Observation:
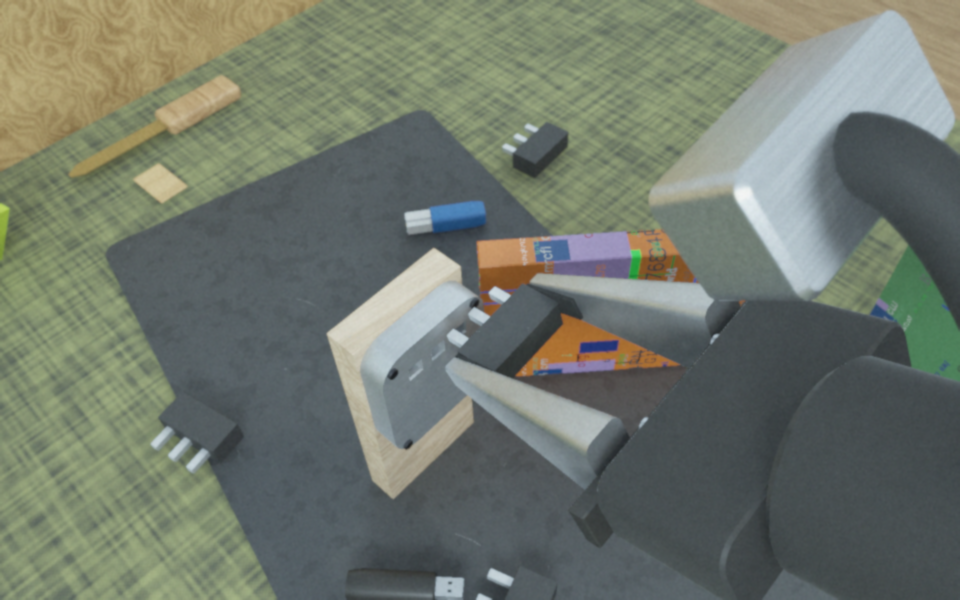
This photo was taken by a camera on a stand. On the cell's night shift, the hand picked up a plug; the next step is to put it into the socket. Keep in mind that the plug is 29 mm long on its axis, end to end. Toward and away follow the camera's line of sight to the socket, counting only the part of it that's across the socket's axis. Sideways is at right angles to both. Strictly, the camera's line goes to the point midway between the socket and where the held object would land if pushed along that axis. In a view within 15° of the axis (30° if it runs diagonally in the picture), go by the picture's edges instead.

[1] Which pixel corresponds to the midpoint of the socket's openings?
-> [438, 350]
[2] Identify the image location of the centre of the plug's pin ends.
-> [472, 313]
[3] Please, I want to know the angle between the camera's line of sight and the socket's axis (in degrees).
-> 63 deg
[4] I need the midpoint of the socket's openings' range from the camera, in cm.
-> 31.4 cm
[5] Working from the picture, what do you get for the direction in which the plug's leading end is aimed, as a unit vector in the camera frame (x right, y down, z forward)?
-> [-0.71, -0.42, 0.56]
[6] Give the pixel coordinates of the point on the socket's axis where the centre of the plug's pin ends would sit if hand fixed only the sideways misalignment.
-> [441, 353]
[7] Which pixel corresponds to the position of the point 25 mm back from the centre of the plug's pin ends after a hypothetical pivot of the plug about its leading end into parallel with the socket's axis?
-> [521, 349]
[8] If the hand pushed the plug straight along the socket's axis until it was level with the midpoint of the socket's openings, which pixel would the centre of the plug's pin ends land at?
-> [468, 310]
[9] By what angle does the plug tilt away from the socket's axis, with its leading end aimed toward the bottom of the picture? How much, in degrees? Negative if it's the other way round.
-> +4
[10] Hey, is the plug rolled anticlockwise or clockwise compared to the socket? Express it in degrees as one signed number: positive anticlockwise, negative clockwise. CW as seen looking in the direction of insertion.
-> +7
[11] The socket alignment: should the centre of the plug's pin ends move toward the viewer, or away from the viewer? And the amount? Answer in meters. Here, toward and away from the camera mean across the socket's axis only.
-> toward, 0.0007 m
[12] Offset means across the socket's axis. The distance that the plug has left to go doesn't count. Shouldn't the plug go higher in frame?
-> No
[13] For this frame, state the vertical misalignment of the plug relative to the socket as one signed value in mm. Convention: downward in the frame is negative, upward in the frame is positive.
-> +19.0 mm
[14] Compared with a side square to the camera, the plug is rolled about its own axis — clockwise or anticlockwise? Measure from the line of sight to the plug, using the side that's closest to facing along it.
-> clockwise
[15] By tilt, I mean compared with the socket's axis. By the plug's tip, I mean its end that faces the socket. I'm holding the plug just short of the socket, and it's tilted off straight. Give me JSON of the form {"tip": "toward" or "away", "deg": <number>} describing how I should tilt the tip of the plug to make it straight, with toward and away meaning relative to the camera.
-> {"tip": "toward", "deg": 8}
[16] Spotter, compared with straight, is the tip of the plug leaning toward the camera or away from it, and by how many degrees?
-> Away from the camera, 8°
